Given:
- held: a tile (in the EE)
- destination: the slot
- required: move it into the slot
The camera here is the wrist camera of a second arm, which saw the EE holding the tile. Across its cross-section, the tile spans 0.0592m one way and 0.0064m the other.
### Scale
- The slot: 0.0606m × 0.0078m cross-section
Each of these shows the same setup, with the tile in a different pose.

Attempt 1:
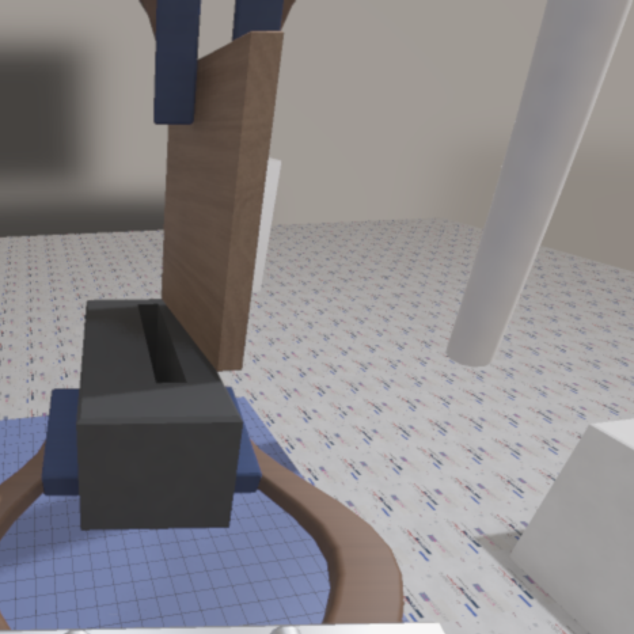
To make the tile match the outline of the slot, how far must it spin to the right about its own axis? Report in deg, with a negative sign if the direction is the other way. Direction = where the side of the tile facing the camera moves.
-7
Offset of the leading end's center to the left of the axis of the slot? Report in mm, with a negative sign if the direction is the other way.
-10.9
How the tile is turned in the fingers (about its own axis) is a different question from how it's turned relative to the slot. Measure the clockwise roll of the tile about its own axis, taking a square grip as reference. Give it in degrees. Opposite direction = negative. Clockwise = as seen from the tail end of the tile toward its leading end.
-16
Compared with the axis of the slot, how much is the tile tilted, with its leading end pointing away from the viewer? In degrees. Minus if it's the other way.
0
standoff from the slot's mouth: 2.5 mm

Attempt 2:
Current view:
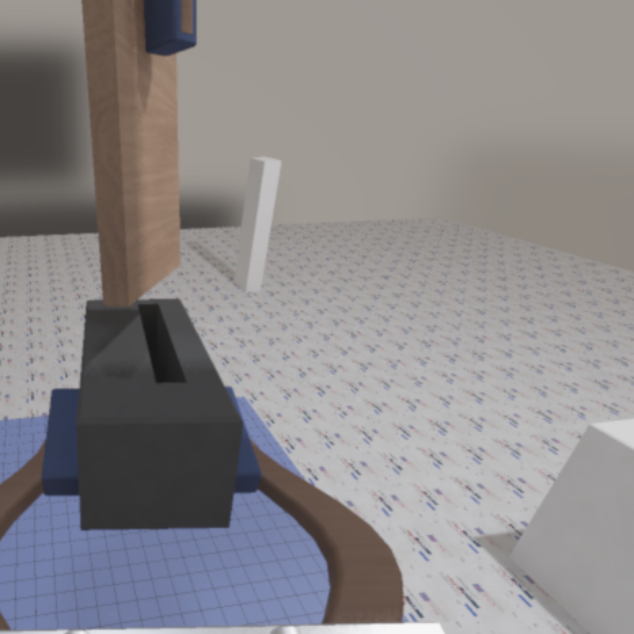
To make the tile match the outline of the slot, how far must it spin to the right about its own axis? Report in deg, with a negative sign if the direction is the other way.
21
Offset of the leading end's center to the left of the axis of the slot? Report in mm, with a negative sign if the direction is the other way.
3.0
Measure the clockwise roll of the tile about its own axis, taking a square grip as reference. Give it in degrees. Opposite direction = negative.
-29
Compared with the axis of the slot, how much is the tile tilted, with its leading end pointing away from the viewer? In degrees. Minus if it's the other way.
-5
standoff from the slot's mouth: 17.4 mm

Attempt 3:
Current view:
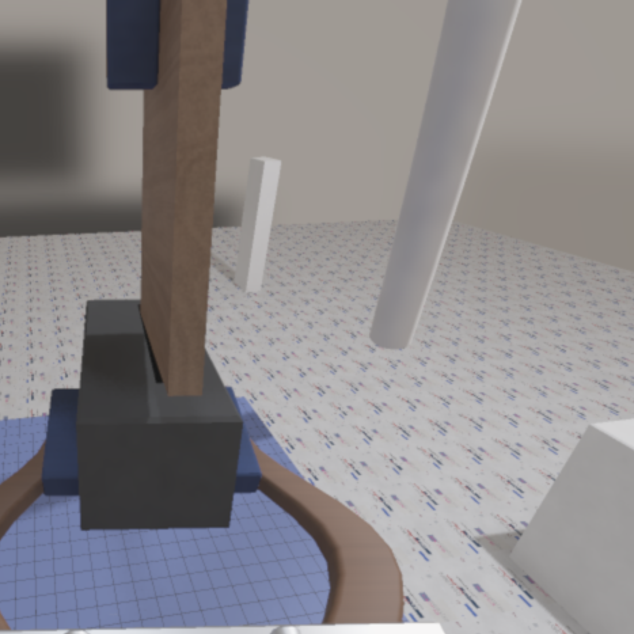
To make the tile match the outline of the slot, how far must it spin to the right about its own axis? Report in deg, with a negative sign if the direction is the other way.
0
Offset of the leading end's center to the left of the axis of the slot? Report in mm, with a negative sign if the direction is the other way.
-1.8
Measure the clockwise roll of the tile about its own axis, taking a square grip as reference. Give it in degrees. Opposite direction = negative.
0
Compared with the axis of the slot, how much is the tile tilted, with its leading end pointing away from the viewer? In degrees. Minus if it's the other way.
-5
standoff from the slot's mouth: 8.8 mm

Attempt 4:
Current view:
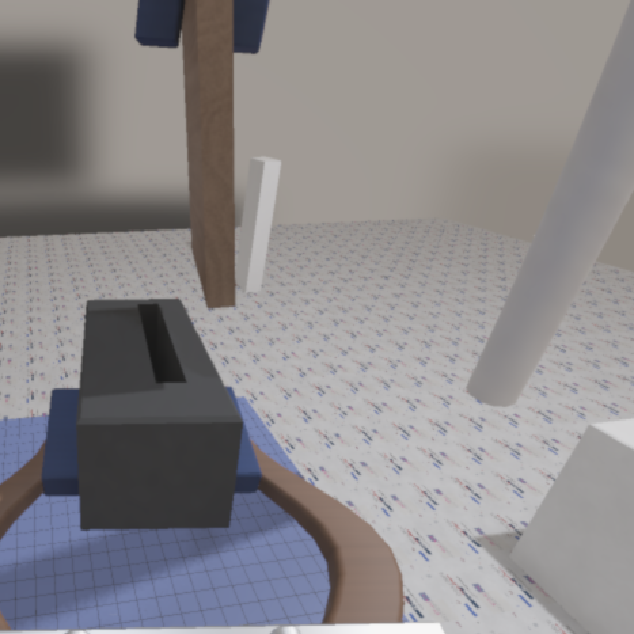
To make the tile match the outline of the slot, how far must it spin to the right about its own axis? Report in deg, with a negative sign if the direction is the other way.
7
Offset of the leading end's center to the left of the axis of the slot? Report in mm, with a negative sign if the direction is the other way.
-14.1
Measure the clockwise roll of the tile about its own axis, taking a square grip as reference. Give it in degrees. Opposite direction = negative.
-9
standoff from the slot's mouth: 19.5 mm

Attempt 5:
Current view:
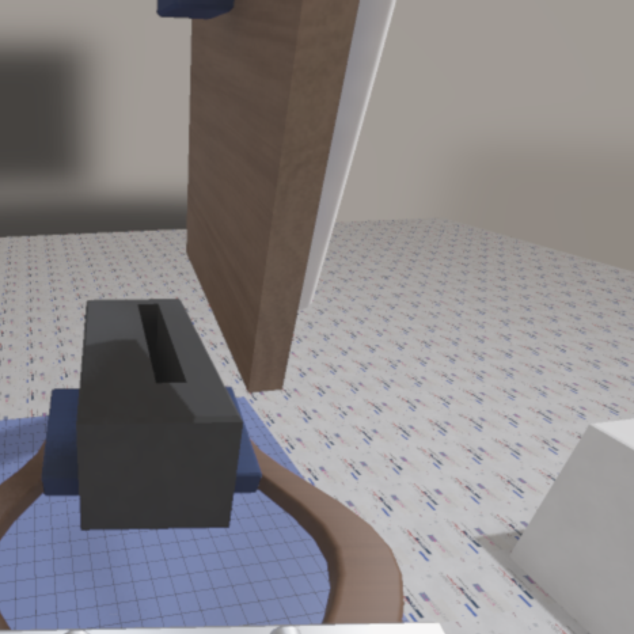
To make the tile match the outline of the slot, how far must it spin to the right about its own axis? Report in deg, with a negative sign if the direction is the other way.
-2
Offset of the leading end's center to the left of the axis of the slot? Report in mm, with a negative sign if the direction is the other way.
-17.0
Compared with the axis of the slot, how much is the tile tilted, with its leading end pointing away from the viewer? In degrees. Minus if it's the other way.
14
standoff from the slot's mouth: 18.7 mm

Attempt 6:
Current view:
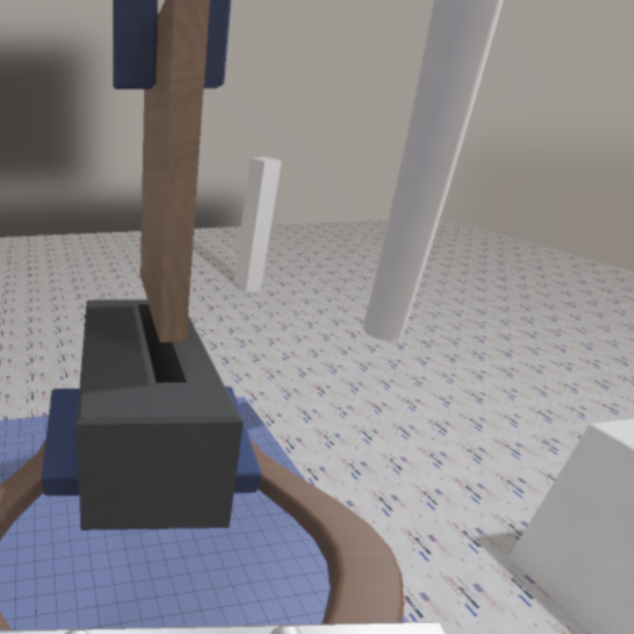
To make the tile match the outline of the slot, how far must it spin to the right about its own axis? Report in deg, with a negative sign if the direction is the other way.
0
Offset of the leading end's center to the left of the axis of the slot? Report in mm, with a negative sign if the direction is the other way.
0.0
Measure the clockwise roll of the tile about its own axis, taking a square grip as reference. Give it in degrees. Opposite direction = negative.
0
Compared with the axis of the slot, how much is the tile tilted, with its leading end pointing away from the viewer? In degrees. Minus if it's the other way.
0
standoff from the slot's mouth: 10.7 mm

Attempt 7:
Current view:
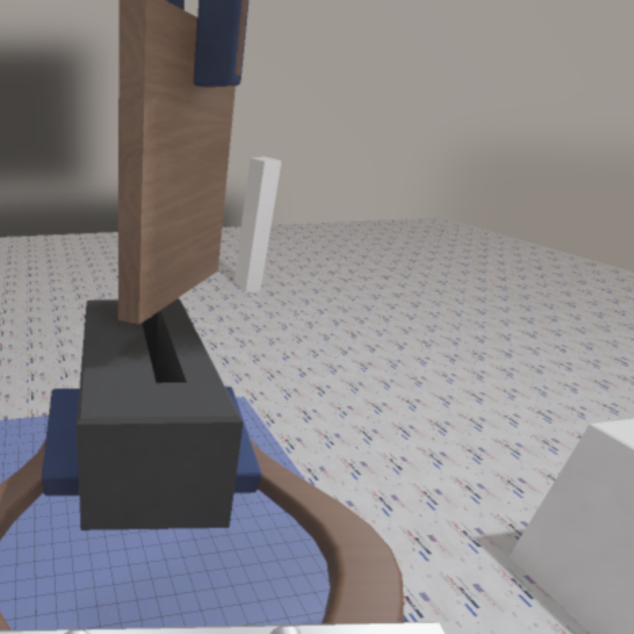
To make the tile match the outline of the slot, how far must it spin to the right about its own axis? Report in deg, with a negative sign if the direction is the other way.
33
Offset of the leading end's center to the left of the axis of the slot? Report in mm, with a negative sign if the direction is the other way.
-4.9
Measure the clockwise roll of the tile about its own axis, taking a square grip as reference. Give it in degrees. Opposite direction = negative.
0
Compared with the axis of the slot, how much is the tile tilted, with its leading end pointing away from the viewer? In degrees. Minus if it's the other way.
1
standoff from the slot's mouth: 11.3 mm

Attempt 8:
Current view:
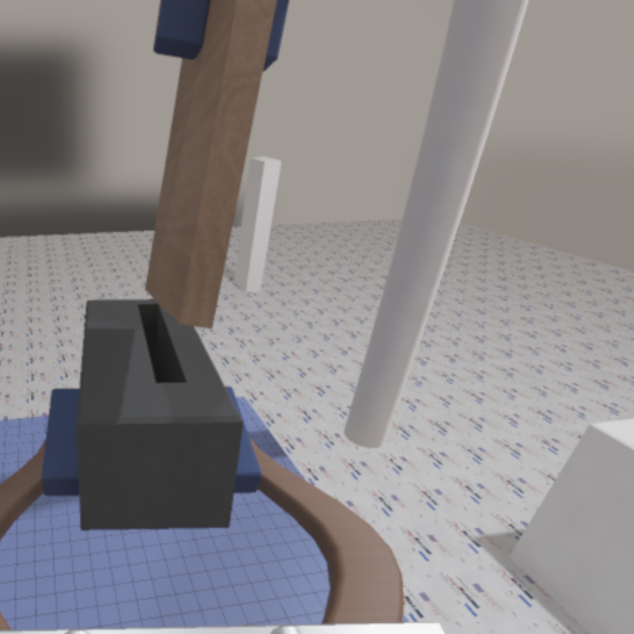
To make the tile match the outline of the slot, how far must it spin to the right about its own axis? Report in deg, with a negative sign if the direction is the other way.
0
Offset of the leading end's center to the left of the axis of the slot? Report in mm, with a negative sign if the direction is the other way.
-3.1
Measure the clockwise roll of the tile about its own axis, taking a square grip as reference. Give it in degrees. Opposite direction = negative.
0
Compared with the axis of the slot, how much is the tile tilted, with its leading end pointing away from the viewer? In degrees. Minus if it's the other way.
-12
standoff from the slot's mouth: 17.3 mm
